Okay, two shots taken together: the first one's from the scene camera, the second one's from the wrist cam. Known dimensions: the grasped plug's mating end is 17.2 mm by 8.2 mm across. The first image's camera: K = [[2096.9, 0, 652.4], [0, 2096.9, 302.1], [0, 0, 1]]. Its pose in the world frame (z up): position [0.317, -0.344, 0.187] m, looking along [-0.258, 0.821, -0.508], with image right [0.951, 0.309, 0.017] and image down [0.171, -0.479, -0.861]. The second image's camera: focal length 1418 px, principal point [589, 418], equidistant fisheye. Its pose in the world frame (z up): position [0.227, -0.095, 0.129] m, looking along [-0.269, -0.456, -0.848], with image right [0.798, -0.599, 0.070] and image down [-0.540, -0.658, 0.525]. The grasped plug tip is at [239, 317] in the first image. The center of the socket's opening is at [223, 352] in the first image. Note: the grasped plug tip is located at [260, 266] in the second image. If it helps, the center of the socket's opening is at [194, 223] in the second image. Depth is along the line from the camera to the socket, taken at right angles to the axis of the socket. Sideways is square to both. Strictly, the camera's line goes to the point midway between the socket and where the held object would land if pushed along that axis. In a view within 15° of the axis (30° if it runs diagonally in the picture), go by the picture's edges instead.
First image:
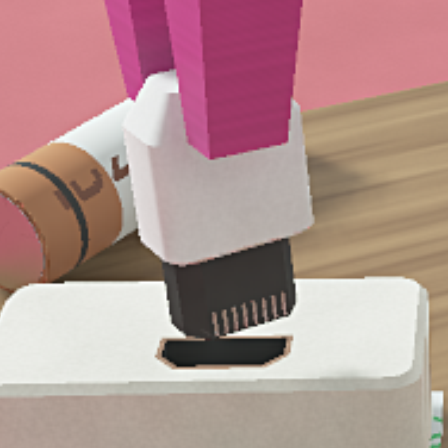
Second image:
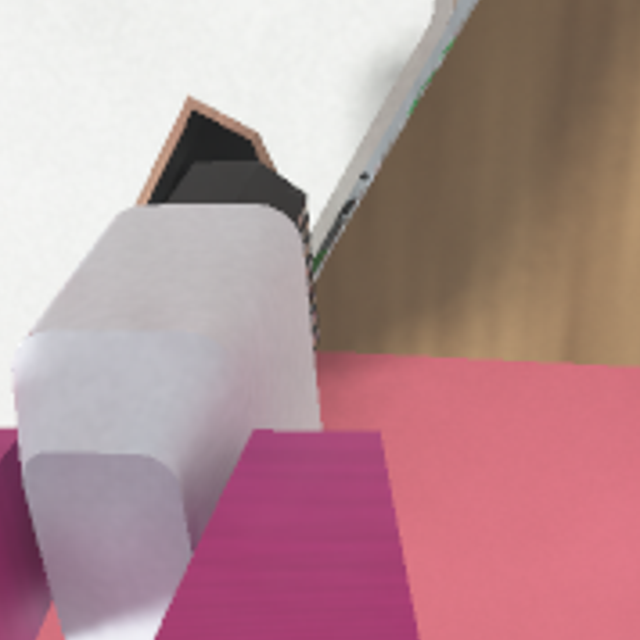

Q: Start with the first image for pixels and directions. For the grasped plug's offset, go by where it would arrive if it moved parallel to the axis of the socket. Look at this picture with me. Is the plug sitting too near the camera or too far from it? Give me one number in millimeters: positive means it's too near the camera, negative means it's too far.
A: +6.9 mm
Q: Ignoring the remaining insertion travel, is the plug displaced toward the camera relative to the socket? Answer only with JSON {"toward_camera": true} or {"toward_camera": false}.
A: {"toward_camera": true}
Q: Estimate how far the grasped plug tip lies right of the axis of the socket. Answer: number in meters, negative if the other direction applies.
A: 0.0027
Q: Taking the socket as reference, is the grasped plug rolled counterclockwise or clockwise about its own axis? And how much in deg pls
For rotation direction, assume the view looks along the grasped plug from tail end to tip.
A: 30.9° counterclockwise
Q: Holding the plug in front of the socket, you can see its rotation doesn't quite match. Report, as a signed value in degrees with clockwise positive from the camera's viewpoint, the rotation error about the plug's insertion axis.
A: -30.9 degrees
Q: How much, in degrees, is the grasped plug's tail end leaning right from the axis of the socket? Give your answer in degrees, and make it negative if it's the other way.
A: -2.8
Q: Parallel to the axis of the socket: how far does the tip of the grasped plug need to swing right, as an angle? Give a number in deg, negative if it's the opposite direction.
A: -2.8
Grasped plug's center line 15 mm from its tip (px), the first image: [226, 220]
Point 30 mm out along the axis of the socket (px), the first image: [206, 160]
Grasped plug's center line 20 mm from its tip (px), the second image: [192, 404]
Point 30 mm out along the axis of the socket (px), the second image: [78, 399]
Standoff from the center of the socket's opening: 0.0087 m
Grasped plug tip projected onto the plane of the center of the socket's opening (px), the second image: [283, 223]
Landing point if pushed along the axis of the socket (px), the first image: [244, 372]
